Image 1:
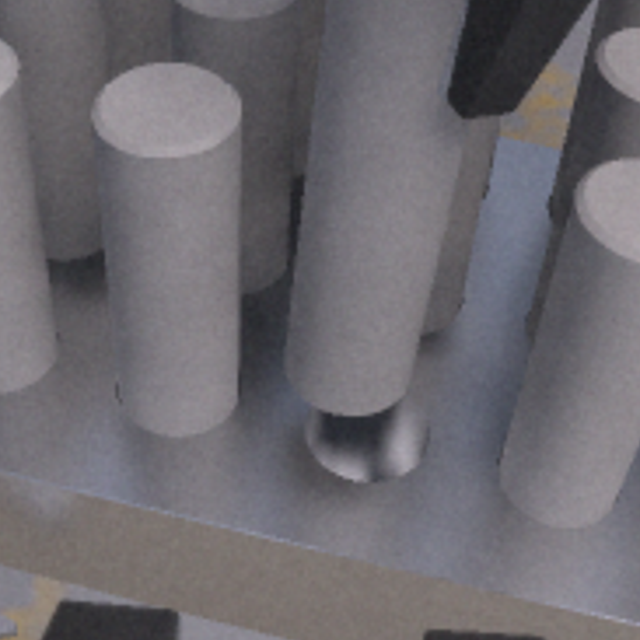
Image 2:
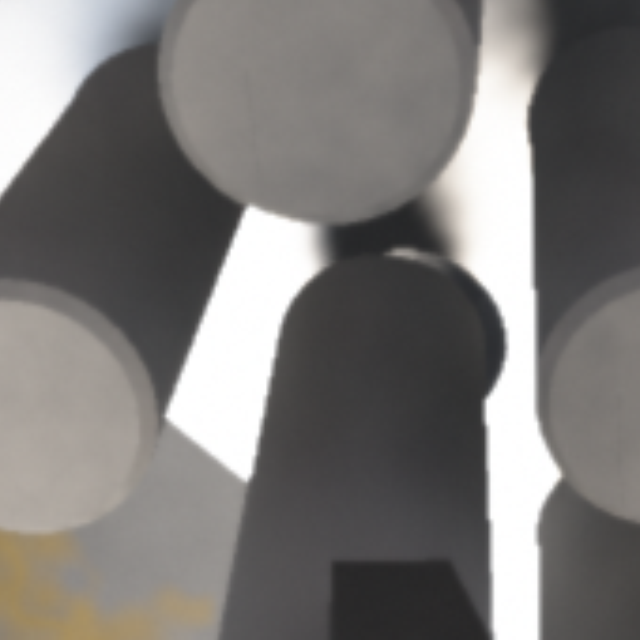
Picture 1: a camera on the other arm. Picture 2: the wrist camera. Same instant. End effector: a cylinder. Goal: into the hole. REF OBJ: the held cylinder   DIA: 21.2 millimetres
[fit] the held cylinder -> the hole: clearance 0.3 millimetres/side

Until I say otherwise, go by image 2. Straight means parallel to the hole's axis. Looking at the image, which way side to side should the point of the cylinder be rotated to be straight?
Right
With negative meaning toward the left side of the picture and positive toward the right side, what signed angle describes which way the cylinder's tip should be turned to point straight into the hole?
+2°
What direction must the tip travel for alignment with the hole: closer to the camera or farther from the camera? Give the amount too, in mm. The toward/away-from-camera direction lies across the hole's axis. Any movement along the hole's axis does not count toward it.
Farther, 5 mm
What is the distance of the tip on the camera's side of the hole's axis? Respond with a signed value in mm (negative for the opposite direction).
5
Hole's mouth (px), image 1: (367, 430)
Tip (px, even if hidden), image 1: (346, 370)
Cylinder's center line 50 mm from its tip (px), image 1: (386, 141)
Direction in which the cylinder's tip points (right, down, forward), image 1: [-0.09, 0.58, 0.81]
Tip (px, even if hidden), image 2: (380, 345)
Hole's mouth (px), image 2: (409, 343)
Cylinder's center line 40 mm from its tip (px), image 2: (365, 555)
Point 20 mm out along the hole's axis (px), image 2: (397, 427)
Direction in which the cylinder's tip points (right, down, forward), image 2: [0.09, -0.59, 0.80]
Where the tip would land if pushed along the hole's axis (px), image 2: (388, 299)
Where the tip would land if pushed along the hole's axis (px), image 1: (342, 413)
